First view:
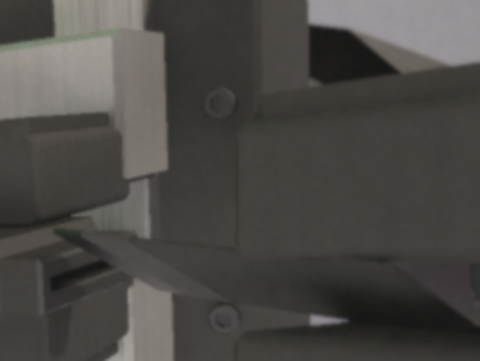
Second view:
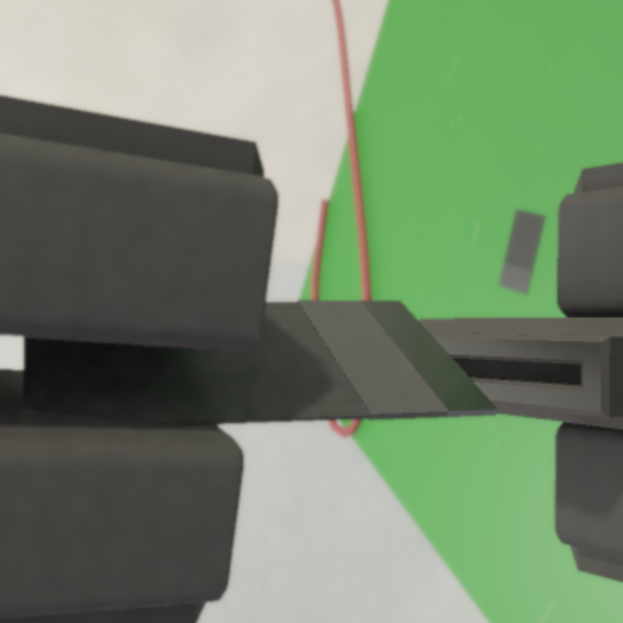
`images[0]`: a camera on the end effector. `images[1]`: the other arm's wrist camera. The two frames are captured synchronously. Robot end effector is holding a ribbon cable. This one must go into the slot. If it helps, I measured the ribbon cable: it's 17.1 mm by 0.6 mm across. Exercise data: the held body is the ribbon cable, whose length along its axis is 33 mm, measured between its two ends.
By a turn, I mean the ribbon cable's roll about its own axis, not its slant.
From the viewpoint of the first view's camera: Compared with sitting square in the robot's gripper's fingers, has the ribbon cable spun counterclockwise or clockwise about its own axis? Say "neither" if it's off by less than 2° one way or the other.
Clockwise
